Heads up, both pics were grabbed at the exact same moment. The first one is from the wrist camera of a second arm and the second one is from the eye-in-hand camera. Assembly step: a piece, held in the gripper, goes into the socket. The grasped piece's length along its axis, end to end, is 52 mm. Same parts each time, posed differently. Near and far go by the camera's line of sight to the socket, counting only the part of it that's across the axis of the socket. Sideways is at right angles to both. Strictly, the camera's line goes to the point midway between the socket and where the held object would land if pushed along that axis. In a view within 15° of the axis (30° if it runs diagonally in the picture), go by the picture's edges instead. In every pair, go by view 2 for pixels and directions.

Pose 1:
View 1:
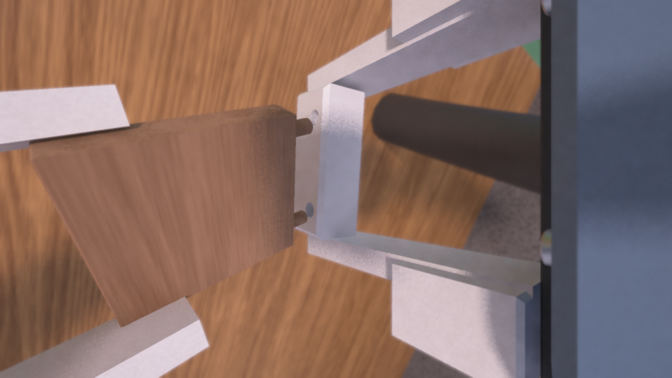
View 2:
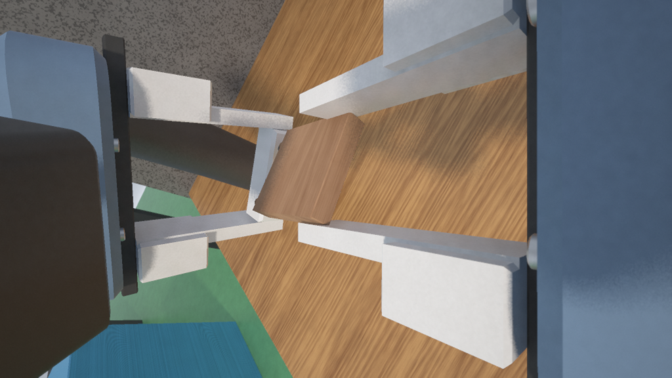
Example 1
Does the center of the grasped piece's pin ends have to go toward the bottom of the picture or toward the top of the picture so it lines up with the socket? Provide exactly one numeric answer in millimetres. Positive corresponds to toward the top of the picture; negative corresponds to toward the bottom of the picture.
-0.1
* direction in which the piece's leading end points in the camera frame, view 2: [-0.64, 0.01, 0.77]

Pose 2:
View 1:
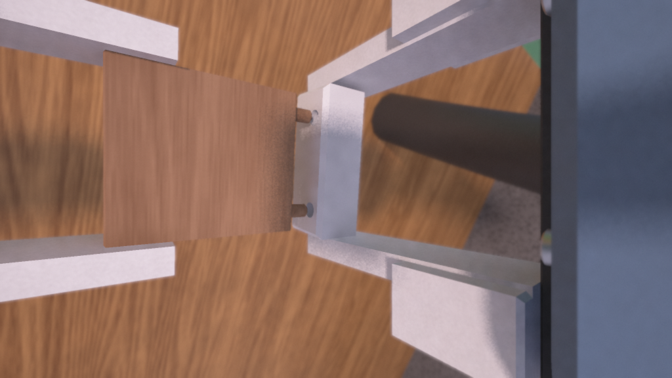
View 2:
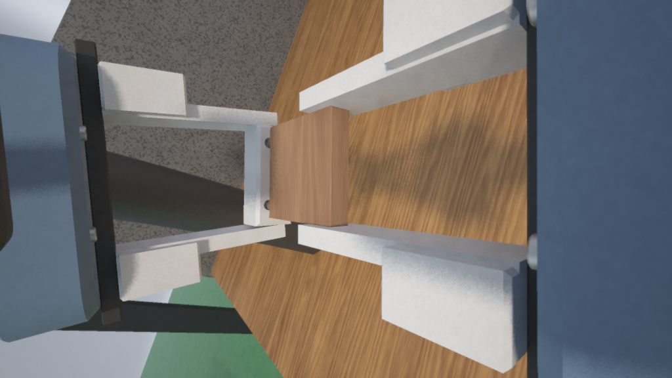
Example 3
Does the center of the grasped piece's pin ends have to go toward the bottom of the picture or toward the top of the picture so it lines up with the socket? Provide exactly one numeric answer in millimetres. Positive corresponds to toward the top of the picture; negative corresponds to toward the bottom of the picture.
0.0
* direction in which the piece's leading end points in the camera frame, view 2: [-0.64, 0.01, 0.77]

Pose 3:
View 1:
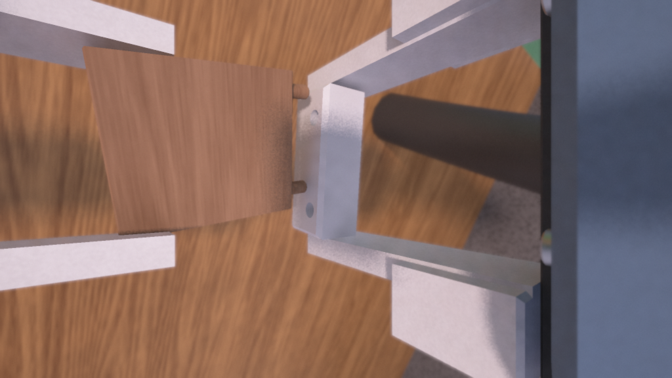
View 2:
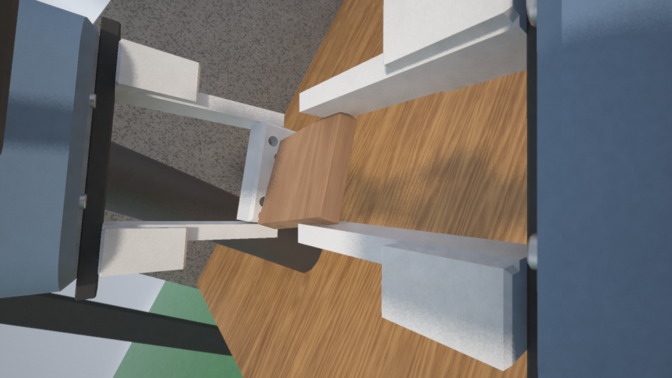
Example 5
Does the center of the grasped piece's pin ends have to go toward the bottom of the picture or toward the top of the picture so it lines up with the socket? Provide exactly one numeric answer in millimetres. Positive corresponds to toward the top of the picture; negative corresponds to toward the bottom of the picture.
7.3
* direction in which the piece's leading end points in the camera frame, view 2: [-0.65, 0.14, 0.75]

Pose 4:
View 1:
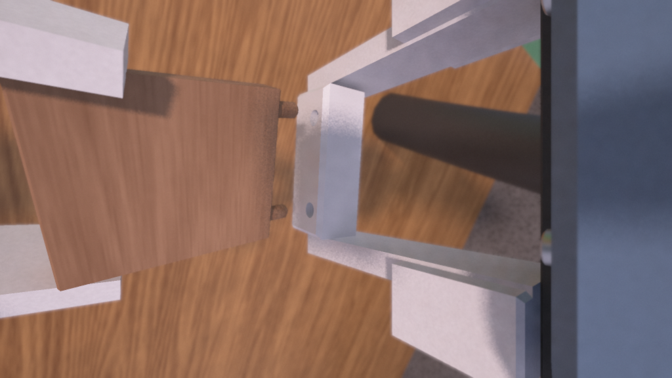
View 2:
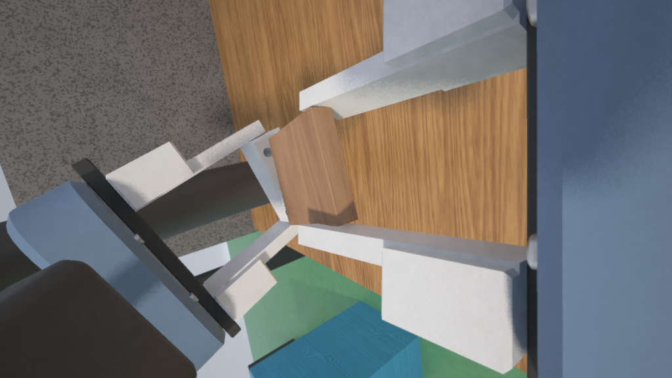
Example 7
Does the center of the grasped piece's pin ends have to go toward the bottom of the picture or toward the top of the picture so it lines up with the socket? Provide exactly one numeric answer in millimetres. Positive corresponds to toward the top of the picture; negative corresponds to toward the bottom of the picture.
2.4
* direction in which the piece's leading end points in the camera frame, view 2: [-0.52, 0.10, 0.85]

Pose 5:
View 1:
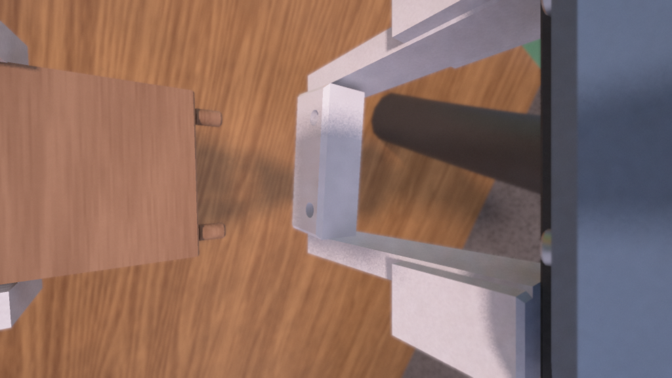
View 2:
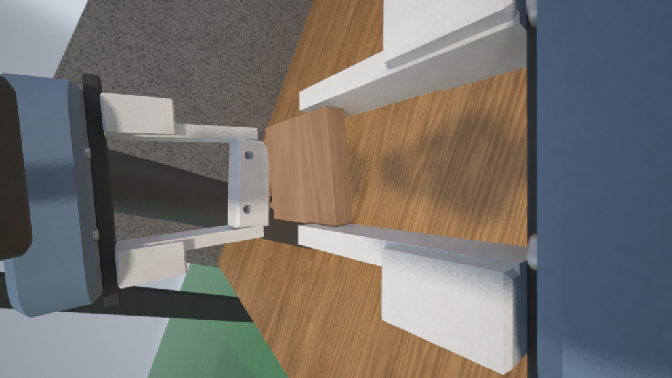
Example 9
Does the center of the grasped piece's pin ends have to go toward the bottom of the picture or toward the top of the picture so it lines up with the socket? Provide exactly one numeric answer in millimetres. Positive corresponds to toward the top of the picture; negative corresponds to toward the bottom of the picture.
-4.3
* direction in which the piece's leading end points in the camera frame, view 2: [-0.64, 0.01, 0.77]
